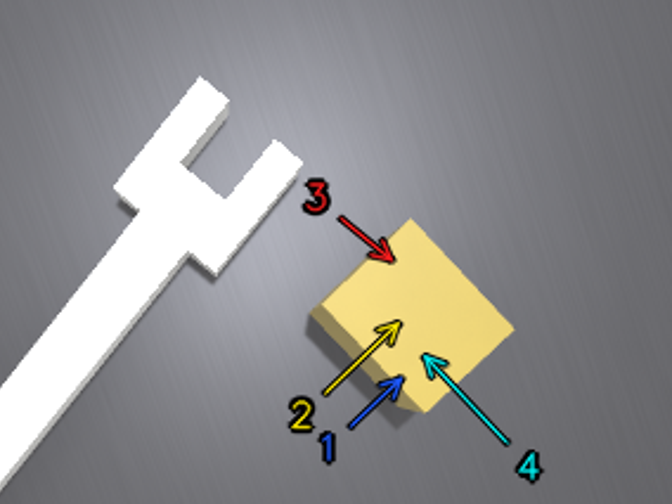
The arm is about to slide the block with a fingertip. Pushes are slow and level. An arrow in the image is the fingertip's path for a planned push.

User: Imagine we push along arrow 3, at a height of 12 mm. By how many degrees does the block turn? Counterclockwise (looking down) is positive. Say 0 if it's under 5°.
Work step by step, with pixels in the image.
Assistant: The push goes from (341, 218) to (391, 259).
In the image, it goes mostly right.
The center of mass is at (404, 320). Projected to the push's height, it's at (400, 321).
The push's line passes above the center of mass.
Pushing right, above the center of mass, turns it clockwise.
Answer: -16
